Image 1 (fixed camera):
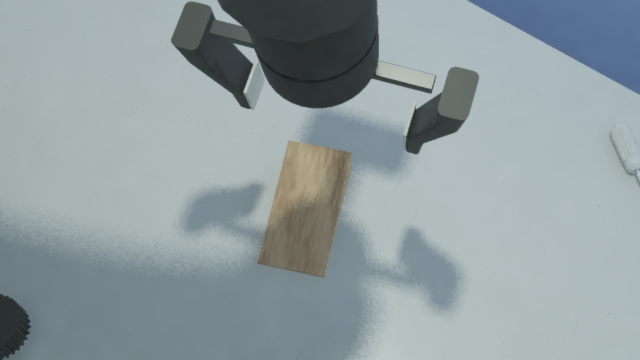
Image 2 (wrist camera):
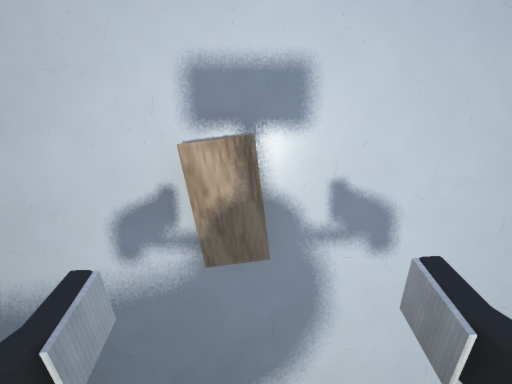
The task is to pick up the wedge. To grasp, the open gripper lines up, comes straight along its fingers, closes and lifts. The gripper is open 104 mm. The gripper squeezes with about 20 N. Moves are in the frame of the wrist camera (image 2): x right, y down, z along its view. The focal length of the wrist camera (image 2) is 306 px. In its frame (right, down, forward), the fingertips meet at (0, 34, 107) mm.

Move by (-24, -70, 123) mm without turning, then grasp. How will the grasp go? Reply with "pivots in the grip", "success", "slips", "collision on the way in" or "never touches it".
success
